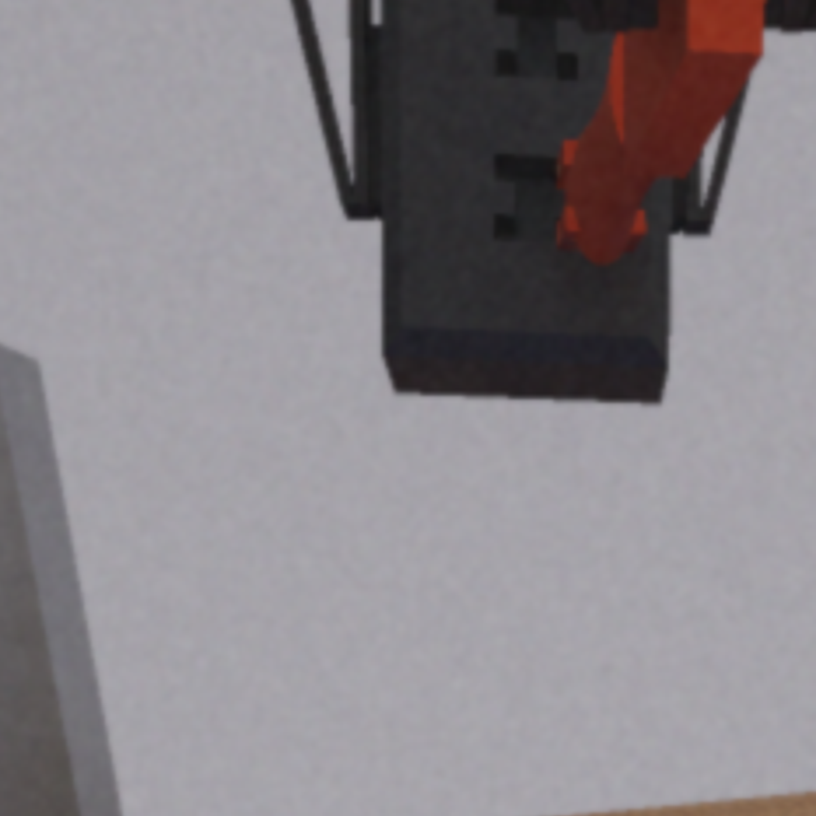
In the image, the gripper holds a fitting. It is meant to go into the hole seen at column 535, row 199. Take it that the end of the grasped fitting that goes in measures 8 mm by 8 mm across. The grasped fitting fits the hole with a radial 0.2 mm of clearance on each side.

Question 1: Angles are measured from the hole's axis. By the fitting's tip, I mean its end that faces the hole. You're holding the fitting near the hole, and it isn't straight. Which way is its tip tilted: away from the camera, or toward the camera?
away

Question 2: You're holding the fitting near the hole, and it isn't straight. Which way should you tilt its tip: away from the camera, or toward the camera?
toward

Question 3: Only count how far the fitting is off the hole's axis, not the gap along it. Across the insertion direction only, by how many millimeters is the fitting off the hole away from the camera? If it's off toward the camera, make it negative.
-1 mm

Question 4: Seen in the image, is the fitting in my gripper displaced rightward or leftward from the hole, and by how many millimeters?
Rightward, 6 mm

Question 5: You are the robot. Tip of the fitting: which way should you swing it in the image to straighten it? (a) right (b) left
a

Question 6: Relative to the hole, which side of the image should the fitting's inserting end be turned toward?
Right
